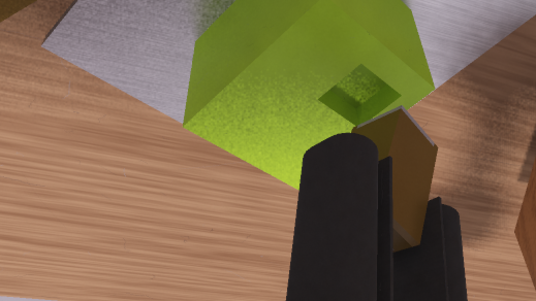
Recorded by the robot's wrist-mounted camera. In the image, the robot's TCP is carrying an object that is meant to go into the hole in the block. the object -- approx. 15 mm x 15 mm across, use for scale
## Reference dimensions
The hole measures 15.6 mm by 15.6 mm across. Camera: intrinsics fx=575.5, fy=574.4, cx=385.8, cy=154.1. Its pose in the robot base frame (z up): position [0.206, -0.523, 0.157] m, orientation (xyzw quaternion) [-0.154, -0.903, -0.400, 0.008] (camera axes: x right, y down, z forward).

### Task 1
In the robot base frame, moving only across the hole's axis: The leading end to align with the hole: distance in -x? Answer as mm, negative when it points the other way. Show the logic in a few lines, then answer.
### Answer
Move right ≈ -7.2 mm, along [-0.99, 0.15, 0.00]
Move away from the camera ≈ -0.1 mm, along [0.15, 0.99, 0.00]
x: -7.2 × -0.99 + -0.1 × 0.15 = 7.1 mm
So: -7.1
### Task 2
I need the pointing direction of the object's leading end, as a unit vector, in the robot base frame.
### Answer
[-0.31, 0.12, -0.94]
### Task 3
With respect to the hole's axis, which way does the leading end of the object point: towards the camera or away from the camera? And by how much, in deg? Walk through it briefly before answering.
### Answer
Leading end at [396, 134]
10 mm back along its center line: [388, 163]
If it were straight, that would be at [402, 164]
The difference has a component of 1.9 px towards the camera
At about 2.88 px/mm, that's 1.9 / 2.88 = 0.7 mm
Its back end leans asin(0.7 / 10) = 4° that way, so its leading end points away from the camera
So: Away, 4 degrees
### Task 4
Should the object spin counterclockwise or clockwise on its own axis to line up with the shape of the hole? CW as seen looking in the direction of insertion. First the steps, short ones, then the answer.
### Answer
Across its leading end, its midline runs from [380, 116] to [411, 152]
Matched to the hole, that would run from [378, 117] to [413, 151]
So it's rolled about 4° clockwise
So: Counterclockwise
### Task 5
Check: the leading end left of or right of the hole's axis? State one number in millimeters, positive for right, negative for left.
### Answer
7.2
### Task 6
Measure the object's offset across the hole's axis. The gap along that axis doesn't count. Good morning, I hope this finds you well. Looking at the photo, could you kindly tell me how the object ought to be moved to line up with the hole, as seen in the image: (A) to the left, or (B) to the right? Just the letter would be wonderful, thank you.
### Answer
A
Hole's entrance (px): [360, 97]
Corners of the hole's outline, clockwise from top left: [317, 99], [361, 63], [401, 95], [359, 128]
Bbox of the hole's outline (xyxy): [317, 63, 401, 128]
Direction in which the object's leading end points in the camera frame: [0.19, -0.70, 0.69]
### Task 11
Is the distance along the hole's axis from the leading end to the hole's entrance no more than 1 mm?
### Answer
No
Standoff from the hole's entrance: 15.7 mm
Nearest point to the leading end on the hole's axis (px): [367, 139]
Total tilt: 19 degrees
